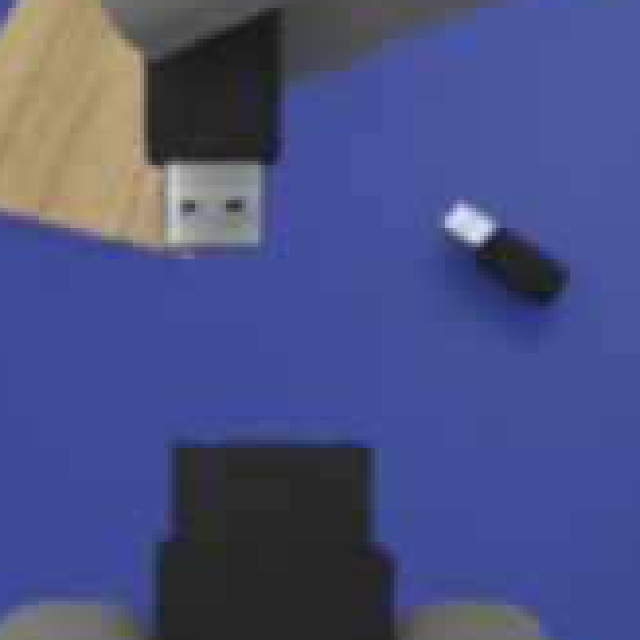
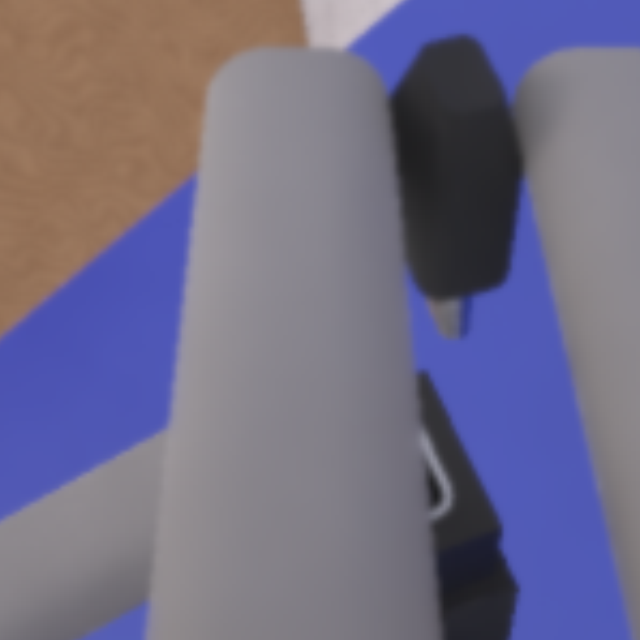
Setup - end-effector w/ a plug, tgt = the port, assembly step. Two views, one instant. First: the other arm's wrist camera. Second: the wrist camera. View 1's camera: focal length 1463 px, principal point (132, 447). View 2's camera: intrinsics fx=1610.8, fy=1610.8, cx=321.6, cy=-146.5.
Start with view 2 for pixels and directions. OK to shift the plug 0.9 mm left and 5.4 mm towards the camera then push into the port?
Not yet. Twist the plug 3.9 degrees counterclockwise, as seen from its rear end. Then make that move, and guide it straight in.

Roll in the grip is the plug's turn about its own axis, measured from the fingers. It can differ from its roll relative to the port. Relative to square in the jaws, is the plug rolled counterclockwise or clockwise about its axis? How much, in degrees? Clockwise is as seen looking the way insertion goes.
Counterclockwise, 16.8 degrees

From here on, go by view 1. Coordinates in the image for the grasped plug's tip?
(212, 249)

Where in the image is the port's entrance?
(268, 443)

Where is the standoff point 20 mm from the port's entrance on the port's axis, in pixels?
(269, 187)

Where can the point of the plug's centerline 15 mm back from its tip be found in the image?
(212, 62)

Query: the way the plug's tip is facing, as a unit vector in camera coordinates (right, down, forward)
[0.00, 1.00, 0.03]

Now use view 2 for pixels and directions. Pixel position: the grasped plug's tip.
(439, 296)

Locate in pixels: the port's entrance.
(412, 463)

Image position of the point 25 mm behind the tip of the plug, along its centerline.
(461, 78)

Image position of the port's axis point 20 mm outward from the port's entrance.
(425, 320)

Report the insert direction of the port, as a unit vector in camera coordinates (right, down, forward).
[-0.01, 0.77, 0.64]

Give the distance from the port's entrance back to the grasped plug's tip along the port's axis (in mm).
15.5 mm

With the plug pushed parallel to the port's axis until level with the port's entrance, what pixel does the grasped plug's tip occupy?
(428, 405)

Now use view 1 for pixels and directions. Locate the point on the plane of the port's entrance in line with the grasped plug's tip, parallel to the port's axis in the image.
(212, 441)
